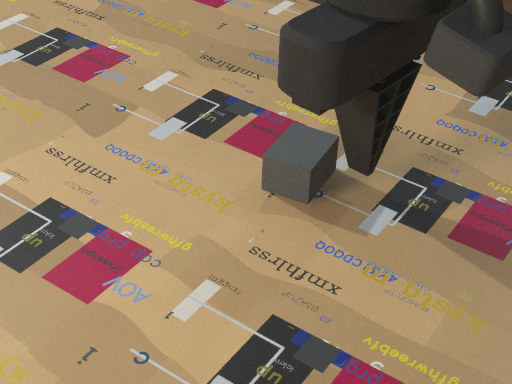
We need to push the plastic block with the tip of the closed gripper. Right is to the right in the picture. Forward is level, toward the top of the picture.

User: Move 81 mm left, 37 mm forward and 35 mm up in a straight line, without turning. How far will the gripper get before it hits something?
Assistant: About 12 mm
